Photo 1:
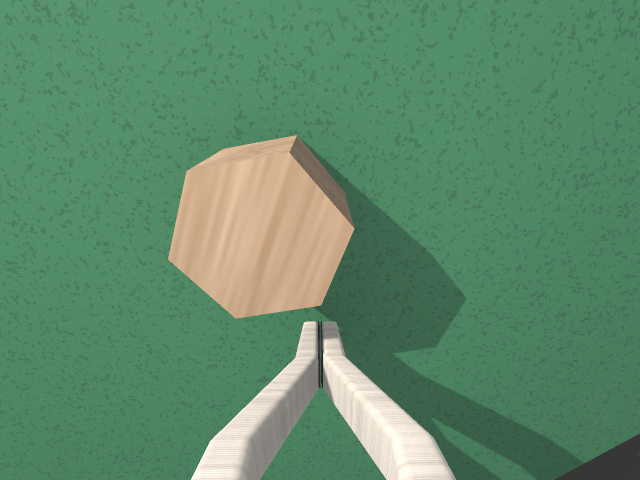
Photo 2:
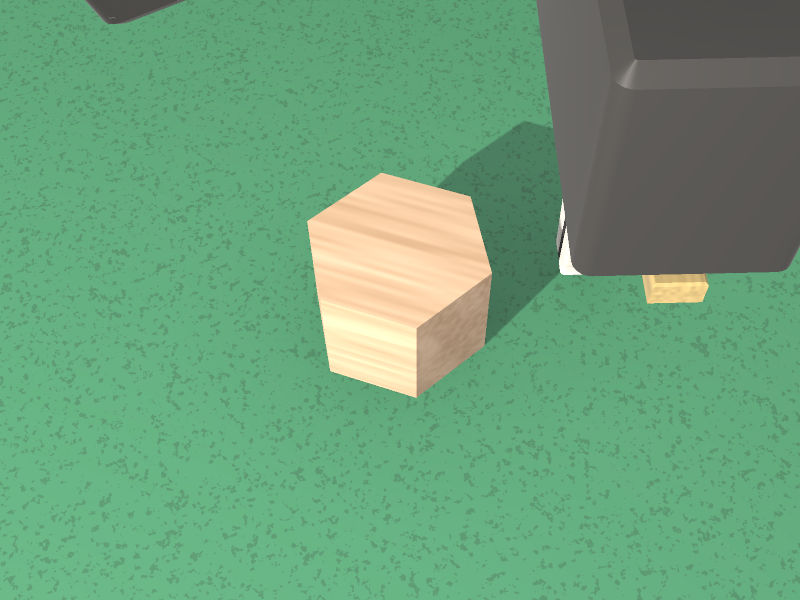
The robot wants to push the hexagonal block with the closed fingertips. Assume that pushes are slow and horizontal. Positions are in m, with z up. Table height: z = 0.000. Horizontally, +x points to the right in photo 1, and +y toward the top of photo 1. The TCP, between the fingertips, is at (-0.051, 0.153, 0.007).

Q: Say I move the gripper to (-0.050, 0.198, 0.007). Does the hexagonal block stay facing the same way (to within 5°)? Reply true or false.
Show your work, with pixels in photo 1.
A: The push goes from (320, 338) to (325, 219).
In photo 1, it goes mostly up.
The center of mass is at (268, 220). Projected to the push's height, it's at (272, 210).
The push's line passes right of the center of mass.
Pushing up, right of the center of mass, turns it counterclockwise.
Answer: false
